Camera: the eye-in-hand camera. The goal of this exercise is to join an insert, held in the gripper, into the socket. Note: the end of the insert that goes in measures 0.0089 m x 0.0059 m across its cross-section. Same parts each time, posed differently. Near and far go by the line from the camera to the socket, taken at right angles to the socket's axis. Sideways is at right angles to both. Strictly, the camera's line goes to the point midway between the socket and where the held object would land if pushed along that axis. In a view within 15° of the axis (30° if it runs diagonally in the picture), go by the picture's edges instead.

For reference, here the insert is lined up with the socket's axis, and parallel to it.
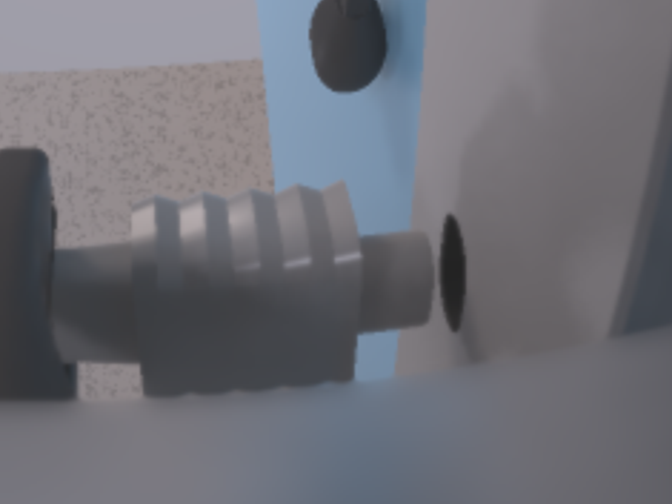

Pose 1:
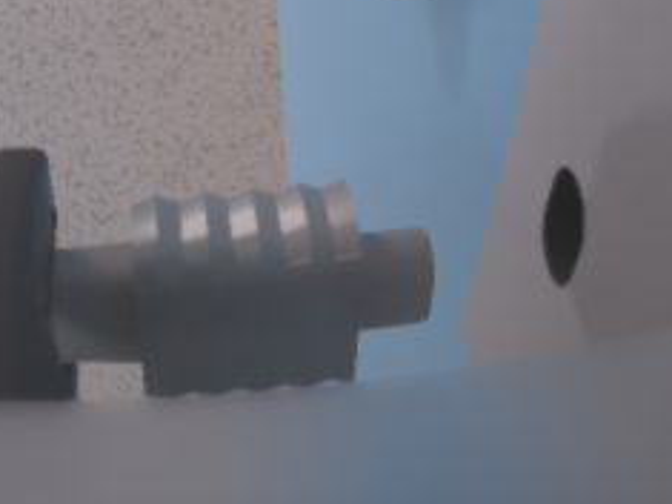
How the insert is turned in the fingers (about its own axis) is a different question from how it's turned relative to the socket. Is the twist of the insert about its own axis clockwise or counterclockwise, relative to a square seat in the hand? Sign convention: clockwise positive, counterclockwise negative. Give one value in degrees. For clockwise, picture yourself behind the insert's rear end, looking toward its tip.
0

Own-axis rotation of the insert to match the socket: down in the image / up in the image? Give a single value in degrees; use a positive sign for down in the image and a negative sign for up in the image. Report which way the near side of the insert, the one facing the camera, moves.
8

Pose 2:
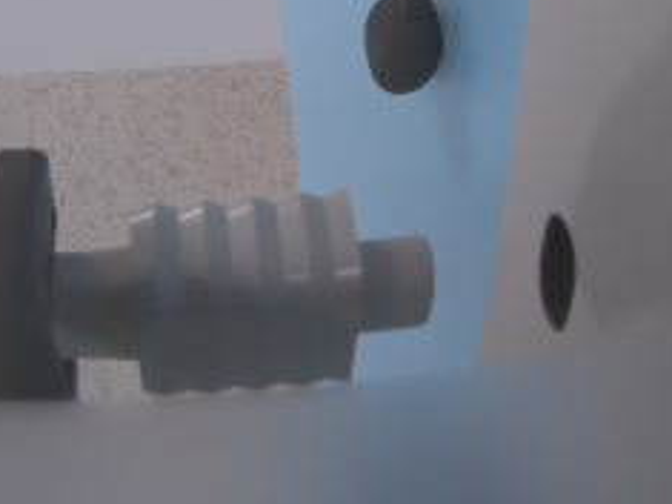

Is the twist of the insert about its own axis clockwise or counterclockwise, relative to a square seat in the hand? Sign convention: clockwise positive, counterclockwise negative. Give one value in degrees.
10

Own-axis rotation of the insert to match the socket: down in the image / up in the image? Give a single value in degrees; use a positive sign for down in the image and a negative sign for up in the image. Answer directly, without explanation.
-10

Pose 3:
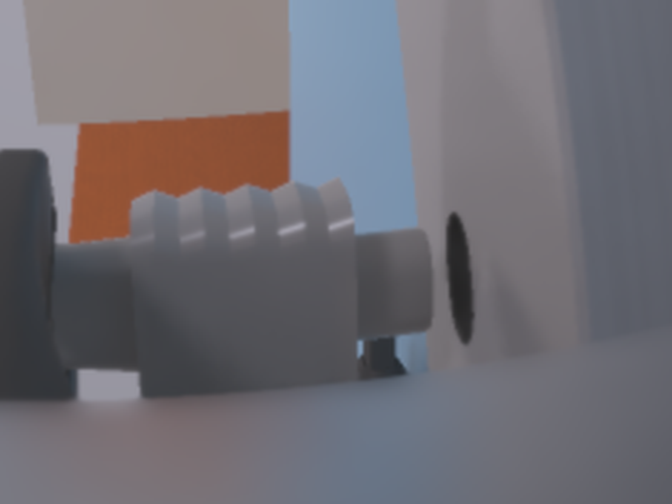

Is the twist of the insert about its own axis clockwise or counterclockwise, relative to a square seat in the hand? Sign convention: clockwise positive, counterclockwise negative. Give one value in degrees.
-22

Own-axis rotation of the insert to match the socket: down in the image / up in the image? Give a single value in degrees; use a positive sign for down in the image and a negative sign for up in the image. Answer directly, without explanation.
-18
